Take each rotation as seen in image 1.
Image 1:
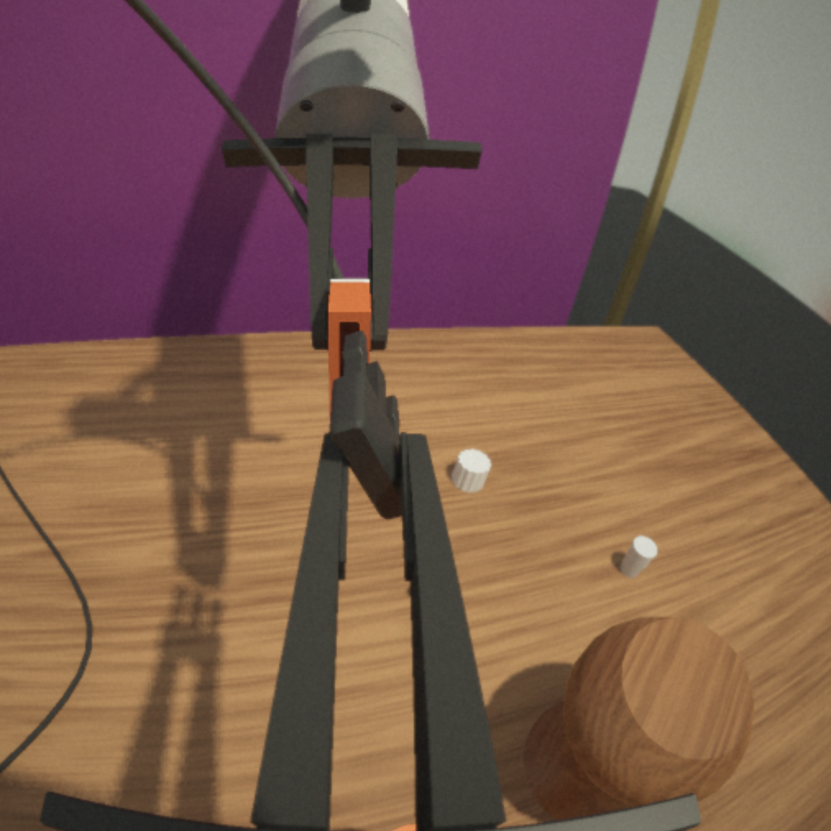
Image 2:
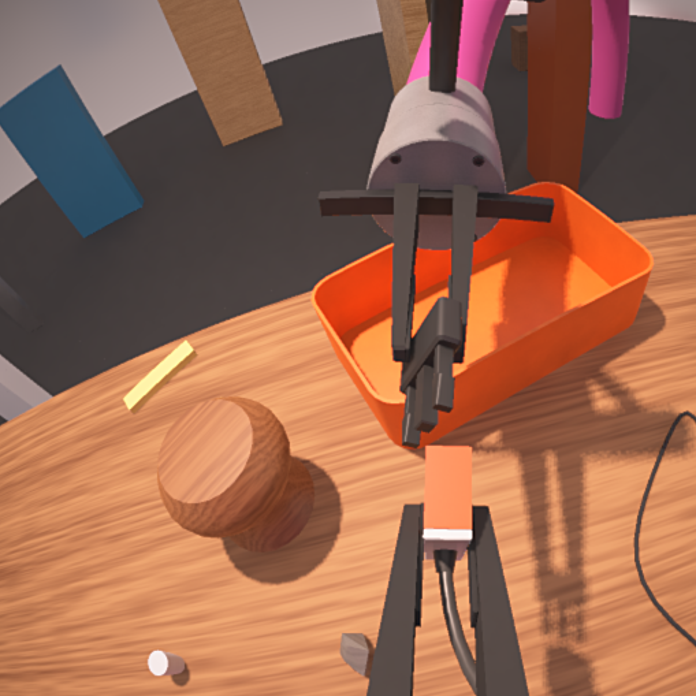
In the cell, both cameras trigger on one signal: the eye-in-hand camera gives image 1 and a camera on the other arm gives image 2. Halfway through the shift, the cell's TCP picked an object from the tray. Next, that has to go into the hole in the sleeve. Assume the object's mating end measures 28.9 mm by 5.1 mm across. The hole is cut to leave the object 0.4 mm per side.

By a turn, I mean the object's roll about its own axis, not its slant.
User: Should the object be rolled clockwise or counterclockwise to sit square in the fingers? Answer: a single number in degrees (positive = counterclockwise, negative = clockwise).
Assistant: -23
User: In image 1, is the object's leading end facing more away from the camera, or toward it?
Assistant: Away
